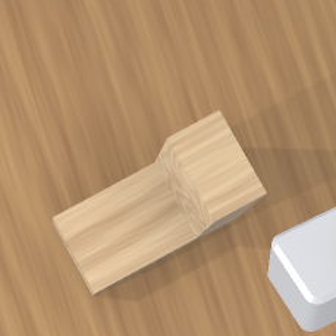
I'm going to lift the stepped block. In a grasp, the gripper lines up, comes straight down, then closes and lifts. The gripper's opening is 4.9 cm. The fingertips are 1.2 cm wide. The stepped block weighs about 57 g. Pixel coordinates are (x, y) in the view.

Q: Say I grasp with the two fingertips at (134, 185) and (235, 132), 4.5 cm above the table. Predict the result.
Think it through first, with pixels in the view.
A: Way in: clear.
The fingers overlap it by 2.0 cm from their tips.
Width at the pads: 2.3 cm
Once gripped, the pads press on it head-on.
Weight: about 57 g
Center of mass: (175, 198), 1.8 cm horizontally from the middle of where it's gripped
The pads can hold that.
Answer: It's held firmly, and lifts cleanly.
